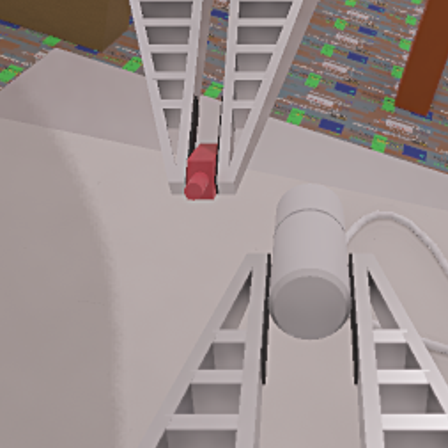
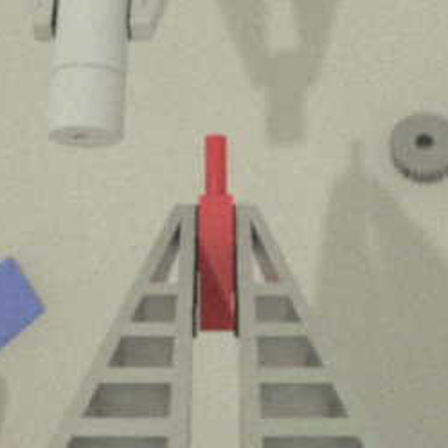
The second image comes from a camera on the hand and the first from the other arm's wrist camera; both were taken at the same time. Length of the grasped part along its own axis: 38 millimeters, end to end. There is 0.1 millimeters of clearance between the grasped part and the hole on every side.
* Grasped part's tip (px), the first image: [193, 191]
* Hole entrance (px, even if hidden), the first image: [309, 213]
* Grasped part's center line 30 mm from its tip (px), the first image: [208, 166]
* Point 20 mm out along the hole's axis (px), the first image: [309, 177]
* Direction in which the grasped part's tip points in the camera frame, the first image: [0.00, 0.10, -0.99]
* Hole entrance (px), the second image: [85, 137]
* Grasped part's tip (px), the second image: [215, 135]
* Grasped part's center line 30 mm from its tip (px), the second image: [215, 285]
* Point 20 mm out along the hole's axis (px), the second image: [78, 231]
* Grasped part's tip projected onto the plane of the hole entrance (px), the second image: [215, 130]
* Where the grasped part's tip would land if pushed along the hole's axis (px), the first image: [192, 193]

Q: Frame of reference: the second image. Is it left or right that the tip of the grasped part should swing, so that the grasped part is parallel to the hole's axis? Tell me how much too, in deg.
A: Right, 1.3°

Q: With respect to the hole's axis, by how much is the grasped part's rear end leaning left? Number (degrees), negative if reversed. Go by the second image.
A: -1.3

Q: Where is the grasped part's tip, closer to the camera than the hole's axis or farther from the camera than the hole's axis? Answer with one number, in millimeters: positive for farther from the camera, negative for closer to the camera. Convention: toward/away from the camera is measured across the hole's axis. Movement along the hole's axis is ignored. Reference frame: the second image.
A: -7.6

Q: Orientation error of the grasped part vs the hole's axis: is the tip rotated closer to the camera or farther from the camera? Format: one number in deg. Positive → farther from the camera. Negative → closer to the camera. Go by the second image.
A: -12.8

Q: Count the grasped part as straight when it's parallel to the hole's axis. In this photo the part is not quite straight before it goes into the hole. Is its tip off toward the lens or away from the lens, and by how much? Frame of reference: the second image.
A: Toward the lens, 12.8°

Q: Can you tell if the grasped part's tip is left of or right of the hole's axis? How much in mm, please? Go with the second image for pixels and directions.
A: Right, 27.5 mm

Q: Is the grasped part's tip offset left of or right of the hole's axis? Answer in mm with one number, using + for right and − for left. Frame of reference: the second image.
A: +27.5
